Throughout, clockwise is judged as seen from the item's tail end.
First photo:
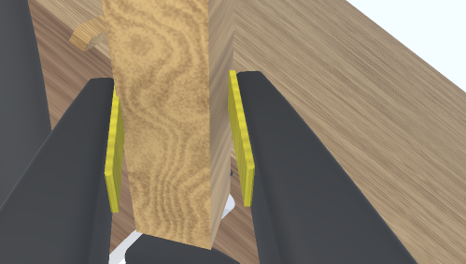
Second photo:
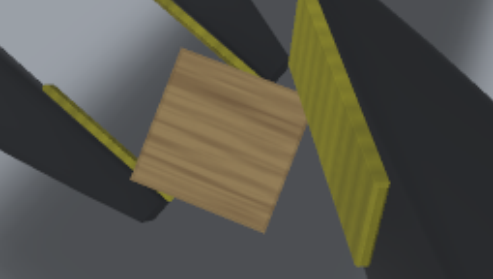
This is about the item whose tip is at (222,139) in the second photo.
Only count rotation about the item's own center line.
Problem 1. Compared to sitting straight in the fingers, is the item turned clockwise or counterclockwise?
clockwise
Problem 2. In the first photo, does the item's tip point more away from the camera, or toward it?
away
